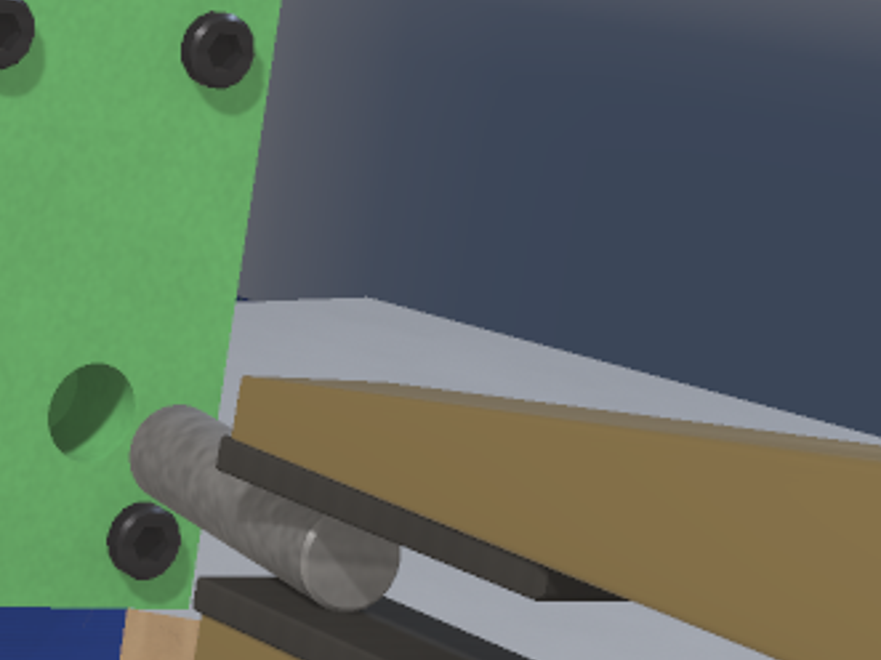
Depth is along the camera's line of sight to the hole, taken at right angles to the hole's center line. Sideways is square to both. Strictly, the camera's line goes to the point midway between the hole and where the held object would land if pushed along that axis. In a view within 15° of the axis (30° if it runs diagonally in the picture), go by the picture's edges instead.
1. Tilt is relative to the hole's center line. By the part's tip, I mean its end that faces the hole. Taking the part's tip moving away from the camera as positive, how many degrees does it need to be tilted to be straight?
-9°
